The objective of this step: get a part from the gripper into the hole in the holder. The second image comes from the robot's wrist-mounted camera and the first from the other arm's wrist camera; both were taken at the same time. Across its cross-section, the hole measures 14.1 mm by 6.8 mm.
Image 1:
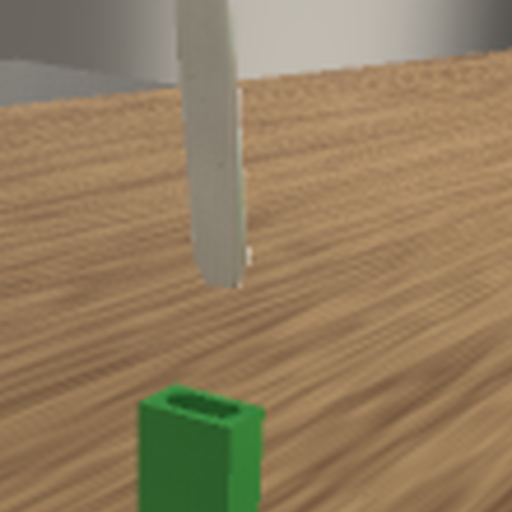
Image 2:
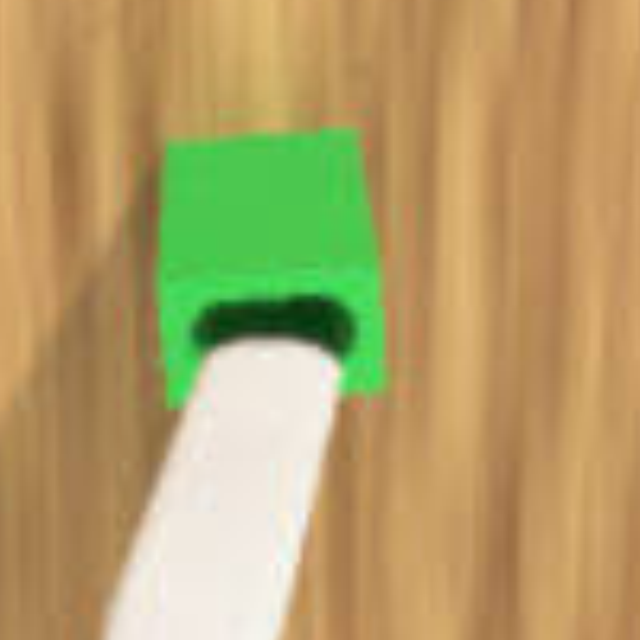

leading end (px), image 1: [222, 286]
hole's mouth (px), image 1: [201, 404]
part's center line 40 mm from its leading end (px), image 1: [204, 21]
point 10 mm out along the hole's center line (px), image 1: [203, 348]
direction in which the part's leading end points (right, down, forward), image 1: [0.04, 0.91, 0.41]
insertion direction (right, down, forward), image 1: [-0.07, 0.89, 0.46]
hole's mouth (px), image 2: [272, 336]
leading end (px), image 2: [276, 354]
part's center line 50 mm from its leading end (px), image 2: [191, 631]
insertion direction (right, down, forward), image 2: [0.07, -0.38, 0.92]
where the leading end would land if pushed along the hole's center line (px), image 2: [271, 278]
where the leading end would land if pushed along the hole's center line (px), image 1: [218, 396]

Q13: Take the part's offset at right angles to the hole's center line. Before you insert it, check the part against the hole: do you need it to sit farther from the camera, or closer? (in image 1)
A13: Closer

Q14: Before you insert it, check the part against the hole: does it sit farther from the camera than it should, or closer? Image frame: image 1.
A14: Farther

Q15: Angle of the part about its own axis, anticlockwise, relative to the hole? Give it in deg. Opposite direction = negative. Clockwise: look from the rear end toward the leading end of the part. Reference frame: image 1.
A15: -5

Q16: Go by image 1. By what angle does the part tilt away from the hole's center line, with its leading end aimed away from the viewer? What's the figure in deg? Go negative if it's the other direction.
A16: -4

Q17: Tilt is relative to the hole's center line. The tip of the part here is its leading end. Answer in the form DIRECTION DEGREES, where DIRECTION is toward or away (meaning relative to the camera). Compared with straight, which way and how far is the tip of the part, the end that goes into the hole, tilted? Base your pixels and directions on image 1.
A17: toward 4

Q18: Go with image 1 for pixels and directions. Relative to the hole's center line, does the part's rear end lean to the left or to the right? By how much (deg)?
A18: left, 6°

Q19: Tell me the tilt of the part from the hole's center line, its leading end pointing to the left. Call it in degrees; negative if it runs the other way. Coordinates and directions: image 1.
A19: -6
